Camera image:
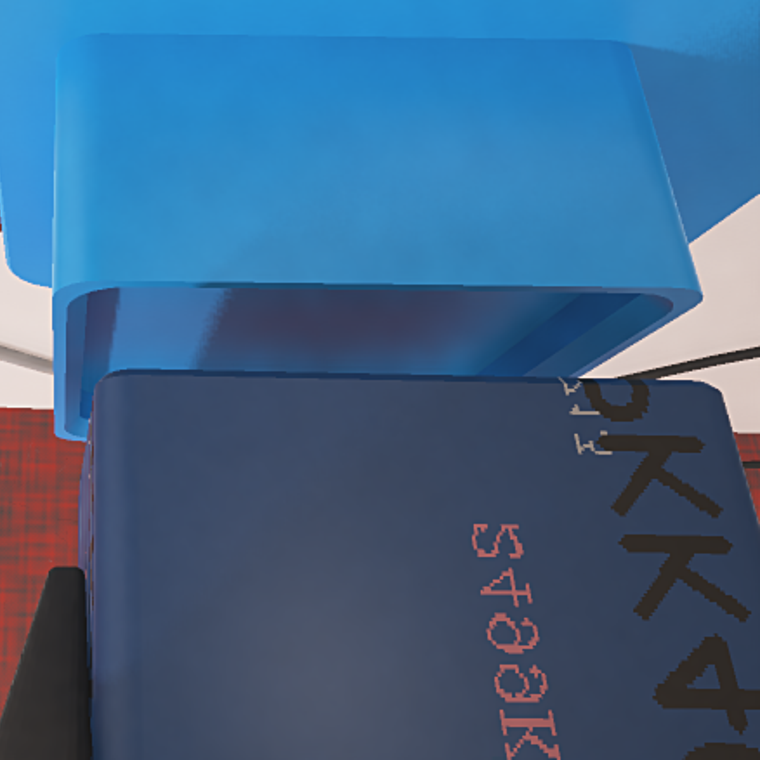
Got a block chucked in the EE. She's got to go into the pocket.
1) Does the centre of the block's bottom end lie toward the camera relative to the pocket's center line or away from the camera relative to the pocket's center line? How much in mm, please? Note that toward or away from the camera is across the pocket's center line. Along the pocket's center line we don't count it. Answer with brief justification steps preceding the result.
Leading end at [331, 446], pocket at [309, 382]
Gap along the axis ≈ 9.0 mm
Pushed straight in, it lands at [322, 363]
Its miss has a component of 18.8 px toward the camera
Scale that way ≈ 2.67 px/mm
Offset = 18.8 / 2.67 = 7.0 mm
So: 7.0 mm toward

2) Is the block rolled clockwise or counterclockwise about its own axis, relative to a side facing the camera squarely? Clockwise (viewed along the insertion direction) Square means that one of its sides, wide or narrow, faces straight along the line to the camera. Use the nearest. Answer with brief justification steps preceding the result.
Across its leading end, its midline runs from [92, 441] to [570, 451]
Square to the camera, that would run from [98, 457] to [595, 434]
So it's rolled about 16° clockwise
So: Clockwise

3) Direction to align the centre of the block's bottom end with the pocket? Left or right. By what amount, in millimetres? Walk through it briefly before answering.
Leading end at [331, 446], pocket at [309, 382]
Gap along the axis ≈ 9.0 mm
Pushed straight in, it lands at [322, 363]
Its miss has a component of 15.4 px right
Scale that way ≈ 9.26 px/mm
Offset = 15.4 / 9.26 = 1.7 mm
So: 1.7 mm left

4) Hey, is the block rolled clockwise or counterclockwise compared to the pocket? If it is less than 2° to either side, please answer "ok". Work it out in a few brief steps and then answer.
Across its leading end, its midline runs from [92, 441] to [570, 451]
Matched to the pocket, that would run from [92, 442] to [571, 450]
So it's rolled about 1° clockwise
So: ok

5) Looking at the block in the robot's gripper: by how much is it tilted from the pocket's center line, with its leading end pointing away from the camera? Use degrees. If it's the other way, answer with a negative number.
0

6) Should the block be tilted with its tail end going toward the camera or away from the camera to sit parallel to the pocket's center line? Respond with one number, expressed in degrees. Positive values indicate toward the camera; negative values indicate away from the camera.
0
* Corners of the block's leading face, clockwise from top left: [105, 368], [722, 380], [474, 496], [84, 488]
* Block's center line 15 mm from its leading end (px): [347, 600]
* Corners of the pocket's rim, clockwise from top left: [89, 294], [665, 302], [452, 440], [78, 435]
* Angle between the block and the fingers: 42°
